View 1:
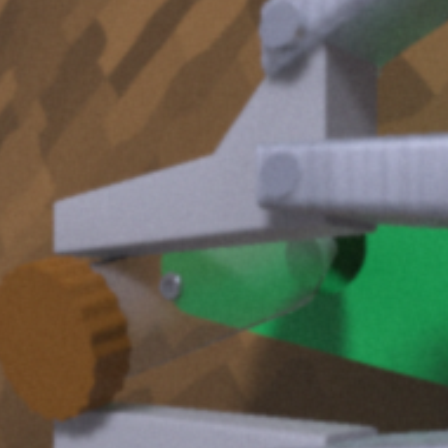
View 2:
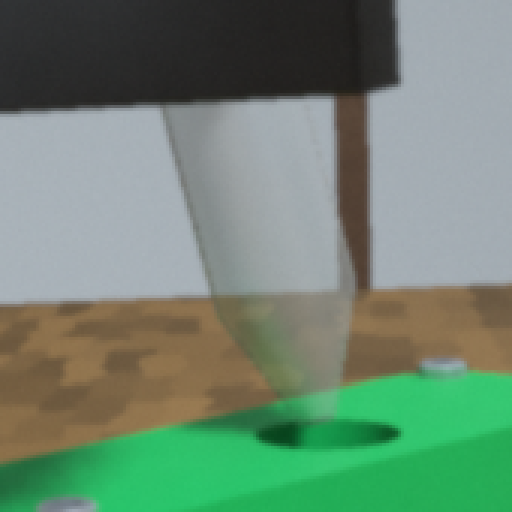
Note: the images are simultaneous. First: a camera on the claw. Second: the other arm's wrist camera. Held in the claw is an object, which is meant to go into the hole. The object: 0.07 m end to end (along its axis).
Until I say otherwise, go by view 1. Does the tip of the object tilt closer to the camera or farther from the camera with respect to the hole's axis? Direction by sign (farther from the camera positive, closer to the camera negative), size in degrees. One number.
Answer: 4
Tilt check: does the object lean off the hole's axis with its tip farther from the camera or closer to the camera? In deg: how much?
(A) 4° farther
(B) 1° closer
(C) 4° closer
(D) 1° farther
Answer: A
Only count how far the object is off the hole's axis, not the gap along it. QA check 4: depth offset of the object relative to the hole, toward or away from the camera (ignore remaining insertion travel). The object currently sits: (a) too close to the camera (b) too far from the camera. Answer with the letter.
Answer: a
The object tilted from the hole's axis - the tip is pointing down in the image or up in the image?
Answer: up
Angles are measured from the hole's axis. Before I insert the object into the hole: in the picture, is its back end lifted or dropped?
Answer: Dropped
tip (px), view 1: [326, 247]
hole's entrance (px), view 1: [324, 248]
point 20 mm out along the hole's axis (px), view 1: [256, 241]
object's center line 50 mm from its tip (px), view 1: [143, 309]
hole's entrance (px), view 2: [327, 433]
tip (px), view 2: [318, 420]
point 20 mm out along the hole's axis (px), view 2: [323, 273]
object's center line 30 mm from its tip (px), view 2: [255, 185]
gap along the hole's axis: 2.0 mm
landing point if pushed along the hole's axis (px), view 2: [318, 436]
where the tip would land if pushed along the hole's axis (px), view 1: [332, 248]
